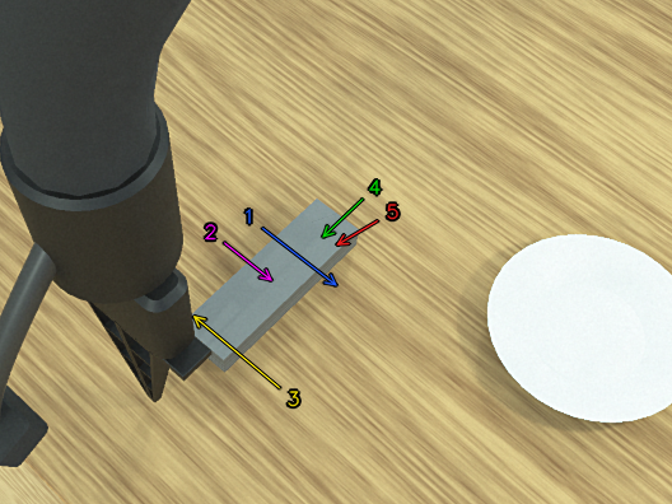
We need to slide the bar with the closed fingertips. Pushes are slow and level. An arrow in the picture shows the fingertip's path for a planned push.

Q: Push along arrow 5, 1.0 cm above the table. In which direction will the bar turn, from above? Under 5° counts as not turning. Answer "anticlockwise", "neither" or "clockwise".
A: neither
